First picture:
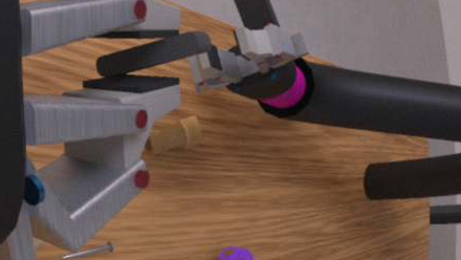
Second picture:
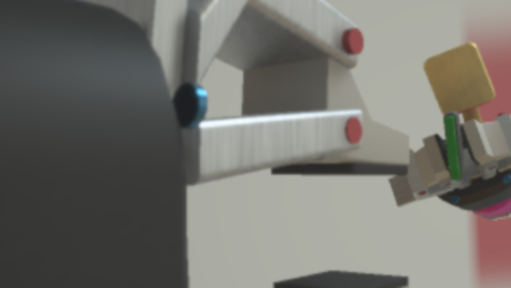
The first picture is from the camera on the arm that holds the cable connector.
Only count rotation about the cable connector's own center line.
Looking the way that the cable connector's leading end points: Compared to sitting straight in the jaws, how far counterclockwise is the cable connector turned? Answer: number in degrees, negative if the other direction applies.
15
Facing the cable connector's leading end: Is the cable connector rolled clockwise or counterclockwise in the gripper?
clockwise
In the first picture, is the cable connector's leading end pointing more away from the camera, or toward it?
away
